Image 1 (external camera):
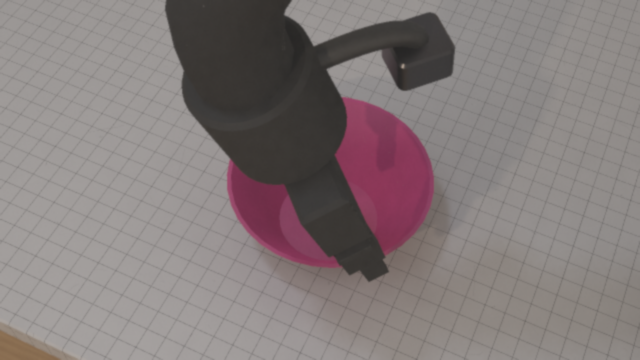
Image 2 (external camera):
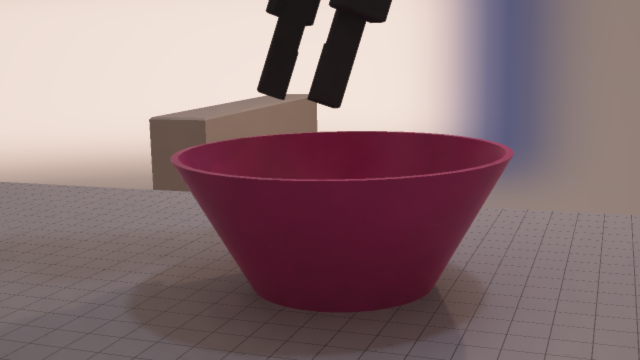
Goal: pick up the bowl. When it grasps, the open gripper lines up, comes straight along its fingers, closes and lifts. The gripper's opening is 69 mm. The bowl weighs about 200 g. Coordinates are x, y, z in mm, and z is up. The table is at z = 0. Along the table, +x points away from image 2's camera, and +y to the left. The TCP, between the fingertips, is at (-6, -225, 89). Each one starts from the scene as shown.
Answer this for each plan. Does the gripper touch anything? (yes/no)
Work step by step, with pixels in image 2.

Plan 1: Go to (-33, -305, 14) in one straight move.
Path of the gripper's tip: (294, 100) to (441, 237)
Height above the table: 89 mm to 14 mm
After 39 mm, a finger hits the bowl at (307, 132).
Answer: yes

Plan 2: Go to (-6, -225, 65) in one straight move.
Path of the gripper's tip: (294, 100) to (295, 141)
Height above the table: 89 mm to 65 mm
Nothing is in the way.
Answer: no

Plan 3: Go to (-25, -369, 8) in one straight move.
Path of the gripper's tip: (294, 100) to (554, 240)
Height above the table: 89 mm to 8 mm
After 77 mm, a finger hits the bowl at (463, 177).
Answer: yes
